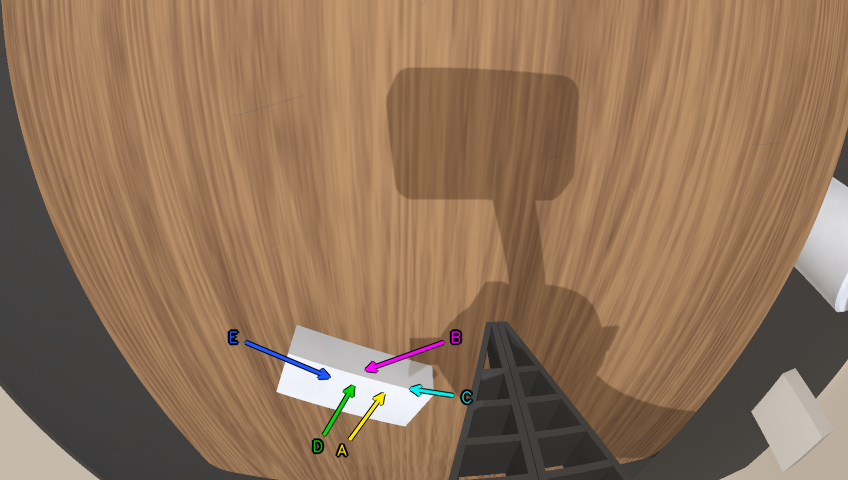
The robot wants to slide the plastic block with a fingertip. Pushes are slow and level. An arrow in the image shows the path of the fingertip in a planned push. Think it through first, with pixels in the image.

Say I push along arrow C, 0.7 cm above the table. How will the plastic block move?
Center of mass: (353, 380)
Path: (452, 395) to (411, 389)
The line of the push goes through the center of mass.
That leaves almost no lever to turn it.
Answer: It slides along with almost no turn.
